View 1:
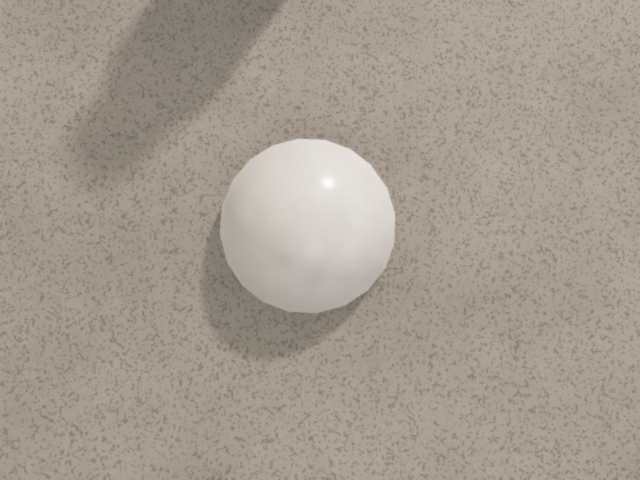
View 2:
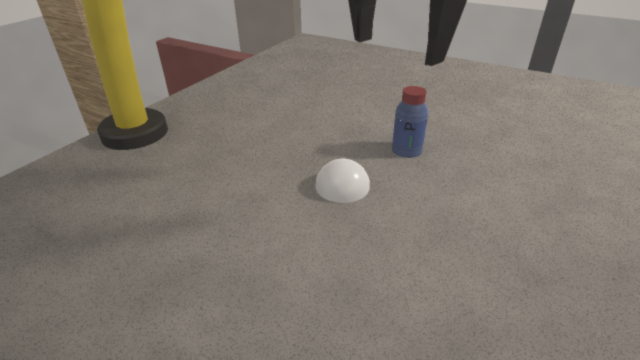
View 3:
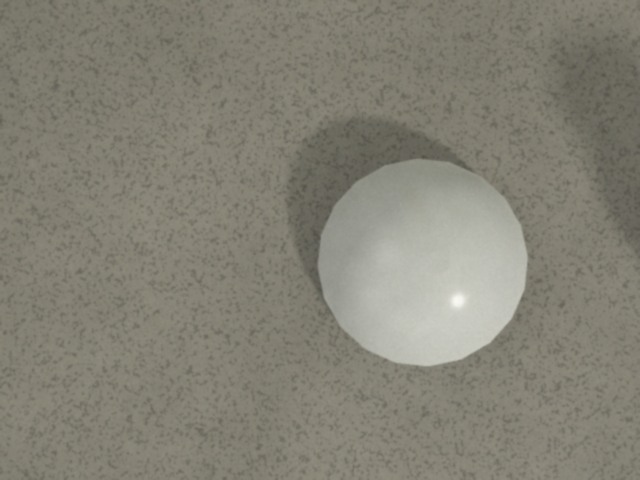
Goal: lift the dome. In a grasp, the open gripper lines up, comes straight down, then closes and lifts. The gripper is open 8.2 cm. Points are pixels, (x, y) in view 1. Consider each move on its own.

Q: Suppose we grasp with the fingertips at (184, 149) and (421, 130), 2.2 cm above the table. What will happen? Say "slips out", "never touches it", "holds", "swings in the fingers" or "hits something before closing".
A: slips out

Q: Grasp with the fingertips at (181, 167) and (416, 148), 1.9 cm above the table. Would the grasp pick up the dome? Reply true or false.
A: false
